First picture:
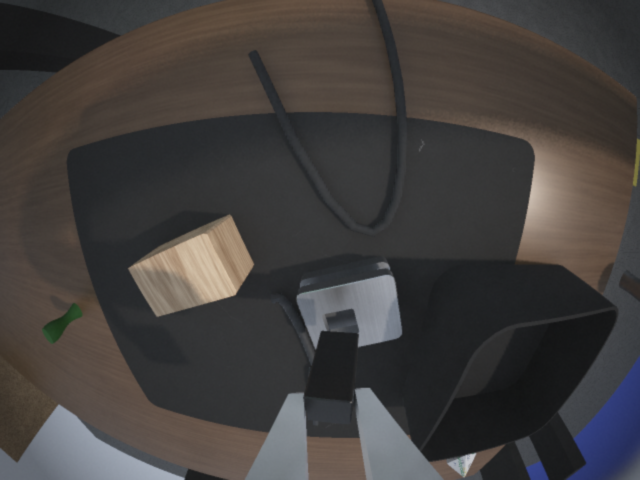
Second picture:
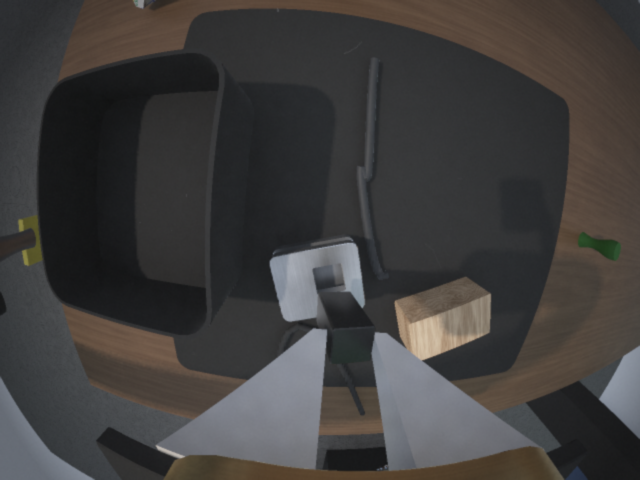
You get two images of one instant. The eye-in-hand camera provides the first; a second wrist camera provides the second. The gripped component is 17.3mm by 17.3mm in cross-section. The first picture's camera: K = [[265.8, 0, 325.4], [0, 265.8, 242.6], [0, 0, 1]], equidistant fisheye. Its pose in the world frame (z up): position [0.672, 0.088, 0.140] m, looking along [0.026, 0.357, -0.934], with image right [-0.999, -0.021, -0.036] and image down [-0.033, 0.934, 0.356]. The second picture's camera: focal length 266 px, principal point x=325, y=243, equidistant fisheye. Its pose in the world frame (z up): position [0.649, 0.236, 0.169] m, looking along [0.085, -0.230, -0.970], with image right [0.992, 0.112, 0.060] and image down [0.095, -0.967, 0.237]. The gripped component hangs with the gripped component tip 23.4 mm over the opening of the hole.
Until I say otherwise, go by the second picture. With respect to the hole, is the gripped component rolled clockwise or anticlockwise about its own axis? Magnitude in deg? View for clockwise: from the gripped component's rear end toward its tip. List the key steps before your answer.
Across its tip, its midline runs from x=317, y=307 to x=348, y=306
Matched to the hole, that would run from x=318, y=310 to x=348, y=303
So it's rolled about 13° clockwise
Final answer: 13 degrees clockwise

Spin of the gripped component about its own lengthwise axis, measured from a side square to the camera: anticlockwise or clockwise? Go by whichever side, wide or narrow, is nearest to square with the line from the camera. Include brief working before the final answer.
Across its tip, its midline runs from x=317, y=307 to x=348, y=306
Square to the camera, that would run from x=319, y=313 to x=347, y=299
So it's rolled about 27° clockwise
Final answer: clockwise

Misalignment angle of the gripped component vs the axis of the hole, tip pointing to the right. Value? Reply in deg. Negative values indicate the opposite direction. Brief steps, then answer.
Tip at x=333, y=306
30 mm back along its center line: x=348, y=337
If it were straight, that would be at x=339, y=339
The difference has a component of 8.8 px to the right
At about 2.41 px/mm, that's 8.8 / 2.41 = 3.7 mm
Its rear end leans asin(3.7 / 30) = 7° that way, so its tip points to the left
Final answer: -7

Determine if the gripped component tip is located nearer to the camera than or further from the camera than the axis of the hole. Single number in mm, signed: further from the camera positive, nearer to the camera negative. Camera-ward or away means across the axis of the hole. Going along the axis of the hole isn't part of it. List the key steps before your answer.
The second picture: tip at x=333, y=306, hole at x=329, y=279
The first picture: tip at x=339, y=344, hole at x=341, y=324
Let g be the gap along the axis, d the offset away from the second picture's camera, and s the offset to the right in the second picture
s ≈ -0.6 mm
In the second picture it looks 14.3 mm out along the axis: 0.37 g + 0.93 d = 14.3
In the first picture it looks 9.8 mm out along the axis: 0.62 g - 0.76 d + 0.18 s = 9.8
Solving: g = 23.4 mm, d = 6.1 mm
Final answer: 6.1
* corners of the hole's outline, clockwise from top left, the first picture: x=321, y=314, x=353, y=308, x=359, y=332, x=329, y=338
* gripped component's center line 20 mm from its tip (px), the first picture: x=334, y=377
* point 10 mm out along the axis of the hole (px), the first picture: x=341, y=335
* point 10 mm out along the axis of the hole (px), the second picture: x=330, y=286
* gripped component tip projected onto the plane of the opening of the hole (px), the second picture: x=330, y=288
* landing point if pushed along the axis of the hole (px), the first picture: x=339, y=315

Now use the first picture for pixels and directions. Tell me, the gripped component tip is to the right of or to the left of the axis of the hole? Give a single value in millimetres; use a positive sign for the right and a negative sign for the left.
-0.8

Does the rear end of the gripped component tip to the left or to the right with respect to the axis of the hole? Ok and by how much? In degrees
7 degrees left

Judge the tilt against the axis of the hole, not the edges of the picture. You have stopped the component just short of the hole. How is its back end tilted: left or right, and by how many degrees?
Left, 7°
